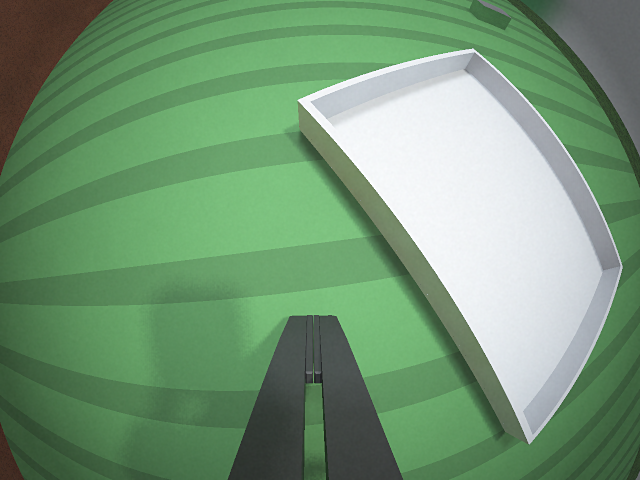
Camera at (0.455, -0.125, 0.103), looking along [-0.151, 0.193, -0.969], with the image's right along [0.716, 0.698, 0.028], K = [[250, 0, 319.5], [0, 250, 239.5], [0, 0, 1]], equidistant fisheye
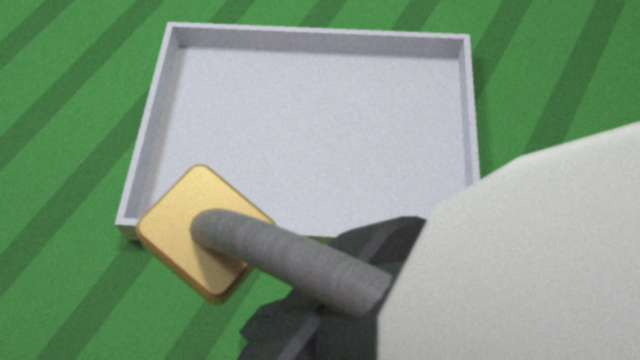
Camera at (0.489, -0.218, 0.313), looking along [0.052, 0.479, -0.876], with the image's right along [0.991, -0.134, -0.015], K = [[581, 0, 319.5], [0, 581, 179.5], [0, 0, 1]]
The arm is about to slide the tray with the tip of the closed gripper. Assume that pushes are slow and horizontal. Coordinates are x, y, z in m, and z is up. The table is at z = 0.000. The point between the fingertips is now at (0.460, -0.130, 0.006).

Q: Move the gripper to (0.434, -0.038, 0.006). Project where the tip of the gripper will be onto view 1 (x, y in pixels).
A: (405, 138)

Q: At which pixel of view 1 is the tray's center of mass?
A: (516, 209)

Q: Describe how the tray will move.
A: It slides, and turns clockwise by about 20° (seen from above).

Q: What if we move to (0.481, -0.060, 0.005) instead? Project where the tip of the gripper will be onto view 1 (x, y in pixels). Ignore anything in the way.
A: (454, 230)

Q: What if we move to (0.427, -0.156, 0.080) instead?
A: (43, 291)

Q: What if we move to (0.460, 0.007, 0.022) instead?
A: (490, 116)
